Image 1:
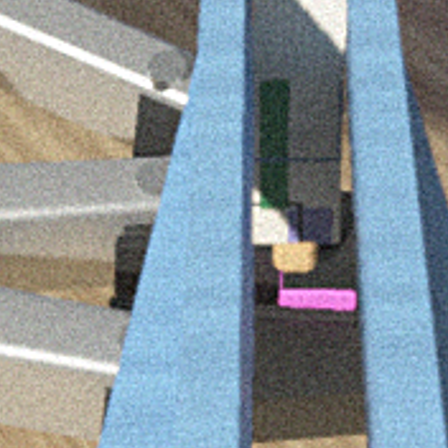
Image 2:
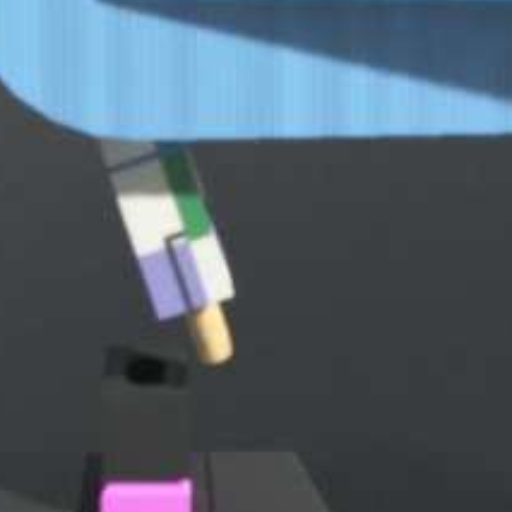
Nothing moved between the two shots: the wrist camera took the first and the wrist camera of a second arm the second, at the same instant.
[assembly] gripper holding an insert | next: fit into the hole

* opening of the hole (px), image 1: [320, 237]
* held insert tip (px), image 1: [295, 263]
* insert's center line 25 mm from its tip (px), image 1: [298, 48]
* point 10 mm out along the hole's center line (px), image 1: [325, 182]
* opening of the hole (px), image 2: [146, 369]
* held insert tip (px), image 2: [215, 348]
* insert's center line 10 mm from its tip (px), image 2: [166, 205]
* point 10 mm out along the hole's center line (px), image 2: [146, 221]
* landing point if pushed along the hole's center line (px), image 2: [214, 386]
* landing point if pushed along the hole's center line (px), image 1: [294, 276]
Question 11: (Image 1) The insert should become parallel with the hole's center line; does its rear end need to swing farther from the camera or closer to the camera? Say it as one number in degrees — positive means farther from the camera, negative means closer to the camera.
-18
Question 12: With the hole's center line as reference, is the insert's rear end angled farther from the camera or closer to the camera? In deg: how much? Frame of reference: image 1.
farther, 18 degrees
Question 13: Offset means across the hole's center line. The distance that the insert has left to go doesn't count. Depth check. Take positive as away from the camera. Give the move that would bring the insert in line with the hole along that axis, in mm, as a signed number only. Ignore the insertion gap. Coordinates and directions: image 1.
+4.6
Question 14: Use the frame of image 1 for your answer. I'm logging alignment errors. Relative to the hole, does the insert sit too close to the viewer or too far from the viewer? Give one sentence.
It sits too close to the viewer.
